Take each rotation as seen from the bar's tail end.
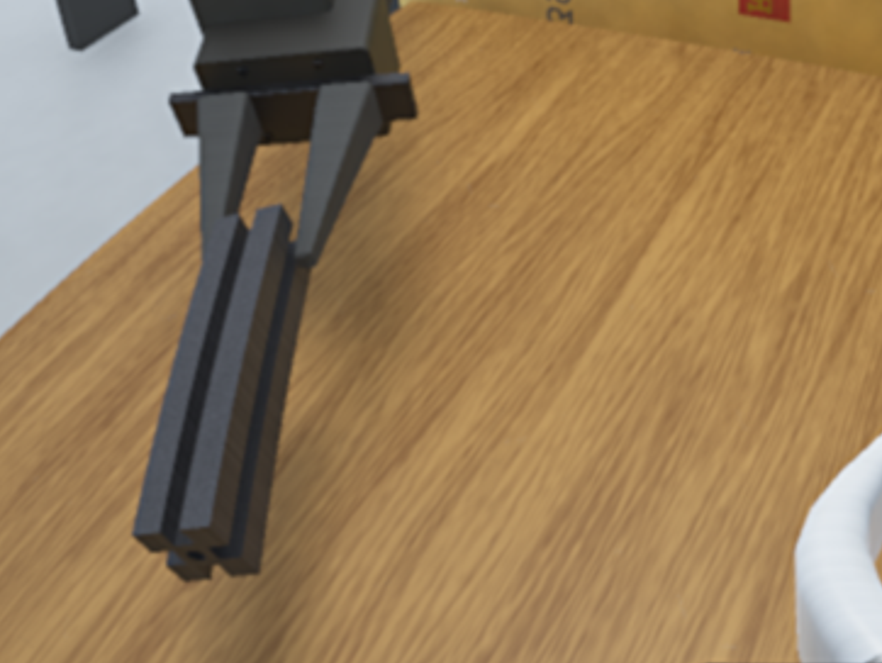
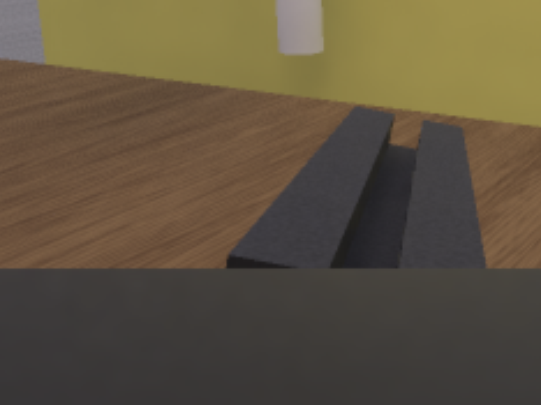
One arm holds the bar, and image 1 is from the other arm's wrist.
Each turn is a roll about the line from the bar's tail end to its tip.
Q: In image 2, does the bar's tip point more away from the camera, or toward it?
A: away
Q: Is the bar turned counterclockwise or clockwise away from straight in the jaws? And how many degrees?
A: 11° clockwise
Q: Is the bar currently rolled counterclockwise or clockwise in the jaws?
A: clockwise
